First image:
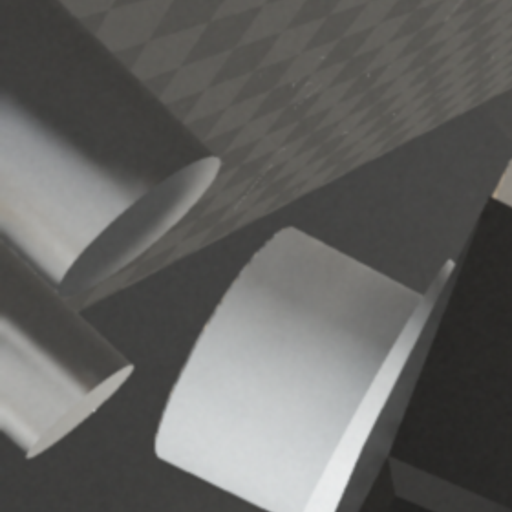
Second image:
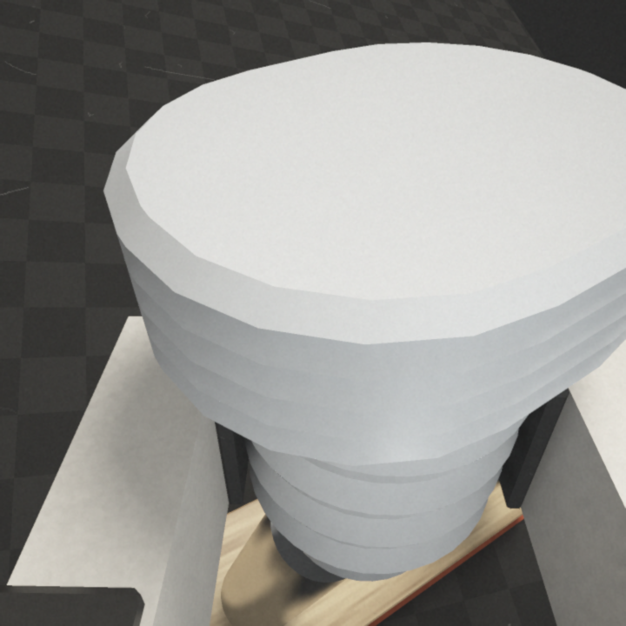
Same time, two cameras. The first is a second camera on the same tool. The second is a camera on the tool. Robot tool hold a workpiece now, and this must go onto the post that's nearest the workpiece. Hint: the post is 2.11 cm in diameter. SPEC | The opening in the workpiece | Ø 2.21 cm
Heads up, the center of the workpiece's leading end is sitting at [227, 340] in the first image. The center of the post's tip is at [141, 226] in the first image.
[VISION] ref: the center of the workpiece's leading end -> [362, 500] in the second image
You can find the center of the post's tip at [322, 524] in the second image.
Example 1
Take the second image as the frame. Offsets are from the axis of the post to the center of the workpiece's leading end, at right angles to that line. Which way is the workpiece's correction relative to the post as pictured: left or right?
Left
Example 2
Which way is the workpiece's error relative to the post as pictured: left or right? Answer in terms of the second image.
Right
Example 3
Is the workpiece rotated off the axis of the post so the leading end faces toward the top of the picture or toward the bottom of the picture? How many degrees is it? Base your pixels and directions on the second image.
Down, 7°
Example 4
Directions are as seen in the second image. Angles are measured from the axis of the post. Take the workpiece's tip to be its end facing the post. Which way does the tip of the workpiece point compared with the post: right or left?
Right
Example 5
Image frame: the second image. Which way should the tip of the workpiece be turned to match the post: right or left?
Left
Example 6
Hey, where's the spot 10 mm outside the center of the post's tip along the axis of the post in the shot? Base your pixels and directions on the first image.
[213, 296]
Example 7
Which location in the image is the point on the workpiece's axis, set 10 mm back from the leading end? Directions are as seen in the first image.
[312, 383]
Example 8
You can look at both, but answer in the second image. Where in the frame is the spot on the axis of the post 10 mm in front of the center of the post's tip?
[339, 506]
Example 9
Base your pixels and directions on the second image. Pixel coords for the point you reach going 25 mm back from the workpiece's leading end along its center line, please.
[372, 418]
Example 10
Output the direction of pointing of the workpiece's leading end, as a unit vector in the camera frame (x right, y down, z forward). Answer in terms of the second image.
[0.00, 0.72, 0.69]
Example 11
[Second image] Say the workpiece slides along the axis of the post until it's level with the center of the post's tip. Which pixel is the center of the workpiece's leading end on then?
[337, 525]
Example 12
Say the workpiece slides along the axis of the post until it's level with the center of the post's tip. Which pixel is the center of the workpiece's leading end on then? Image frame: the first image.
[127, 244]
